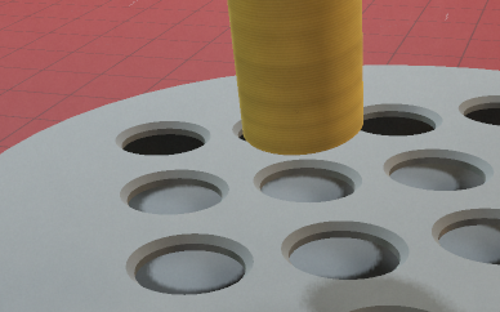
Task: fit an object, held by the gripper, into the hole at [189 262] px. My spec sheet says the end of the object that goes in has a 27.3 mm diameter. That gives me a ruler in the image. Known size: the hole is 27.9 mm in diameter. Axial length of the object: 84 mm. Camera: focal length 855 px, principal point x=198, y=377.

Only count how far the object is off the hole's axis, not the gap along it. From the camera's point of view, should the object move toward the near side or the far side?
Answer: Toward the near side.
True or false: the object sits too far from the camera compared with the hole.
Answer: True
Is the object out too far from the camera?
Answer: Yes
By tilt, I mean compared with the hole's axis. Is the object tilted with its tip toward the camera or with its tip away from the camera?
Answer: It's tilted 8° with its tip away from the camera.
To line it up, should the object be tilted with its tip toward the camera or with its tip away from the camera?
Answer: Tilt it 8° with its tip toward the camera.
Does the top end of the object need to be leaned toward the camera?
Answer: No
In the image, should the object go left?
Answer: Yes
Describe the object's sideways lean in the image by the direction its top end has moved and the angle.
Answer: Left, 6°
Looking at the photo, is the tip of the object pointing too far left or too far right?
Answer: It's pointing too far right.
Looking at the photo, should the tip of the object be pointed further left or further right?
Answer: It should be pointed further left.
